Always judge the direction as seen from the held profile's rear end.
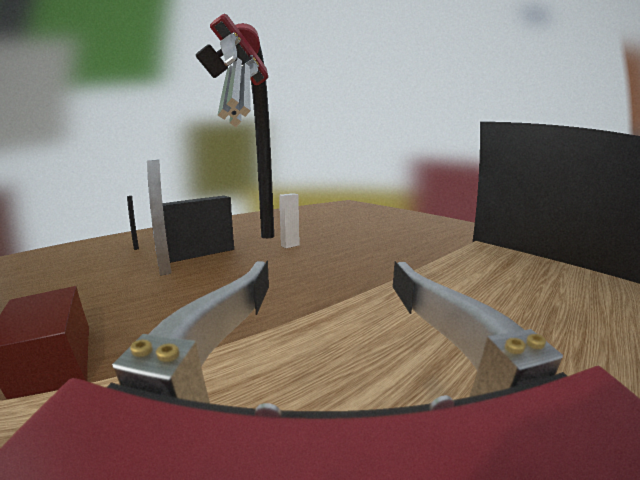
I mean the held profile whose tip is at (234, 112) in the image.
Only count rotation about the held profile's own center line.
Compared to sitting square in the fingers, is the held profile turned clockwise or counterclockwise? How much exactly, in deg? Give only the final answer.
Clockwise, 16°
